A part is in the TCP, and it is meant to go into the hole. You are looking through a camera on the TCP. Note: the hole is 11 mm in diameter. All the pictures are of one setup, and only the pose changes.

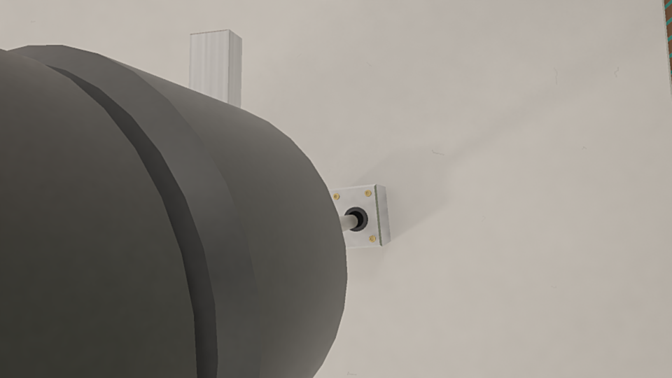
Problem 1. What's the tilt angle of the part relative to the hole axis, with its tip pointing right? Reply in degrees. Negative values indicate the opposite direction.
-6
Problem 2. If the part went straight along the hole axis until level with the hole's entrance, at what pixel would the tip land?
(351, 221)

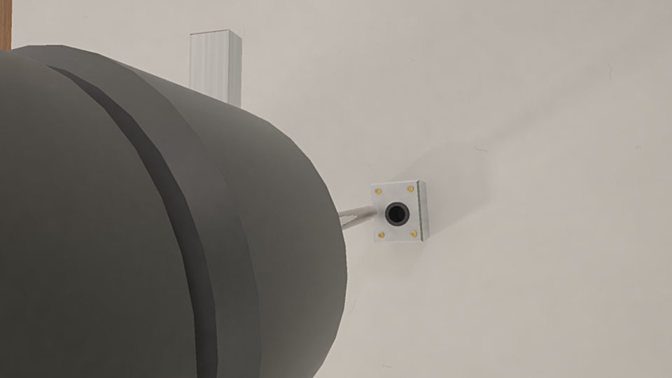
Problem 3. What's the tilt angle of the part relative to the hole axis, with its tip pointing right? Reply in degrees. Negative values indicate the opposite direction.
-3
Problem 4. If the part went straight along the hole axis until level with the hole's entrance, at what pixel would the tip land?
(375, 211)

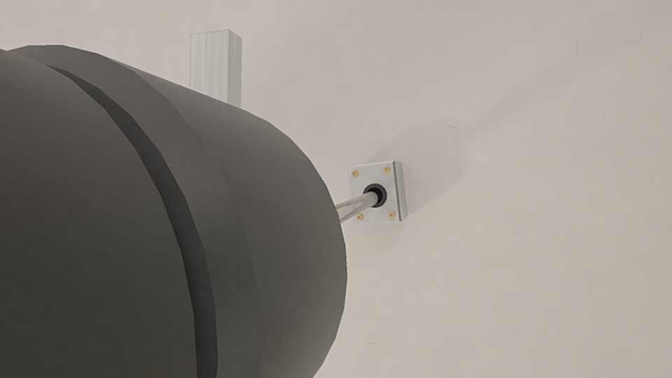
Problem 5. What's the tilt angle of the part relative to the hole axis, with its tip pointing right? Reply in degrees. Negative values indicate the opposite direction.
0
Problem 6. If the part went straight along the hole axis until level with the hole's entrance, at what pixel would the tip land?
(373, 197)

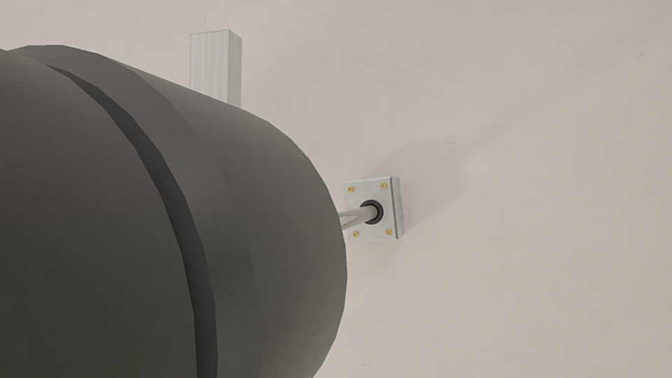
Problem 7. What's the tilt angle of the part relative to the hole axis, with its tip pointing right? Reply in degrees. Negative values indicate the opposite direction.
0
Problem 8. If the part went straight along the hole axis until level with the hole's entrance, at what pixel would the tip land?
(370, 212)

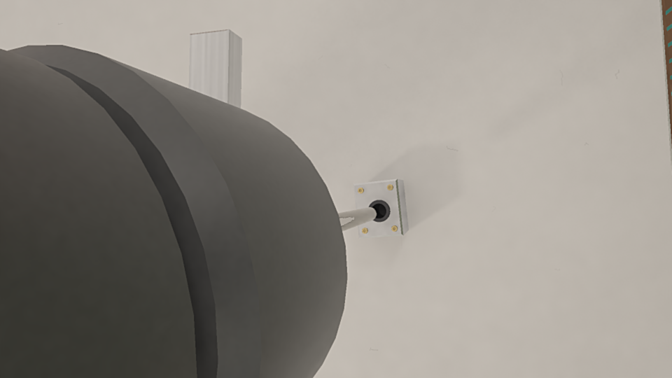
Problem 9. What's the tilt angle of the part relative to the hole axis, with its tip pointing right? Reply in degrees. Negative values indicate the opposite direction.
0
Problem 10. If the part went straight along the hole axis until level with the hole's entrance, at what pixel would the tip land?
(378, 211)
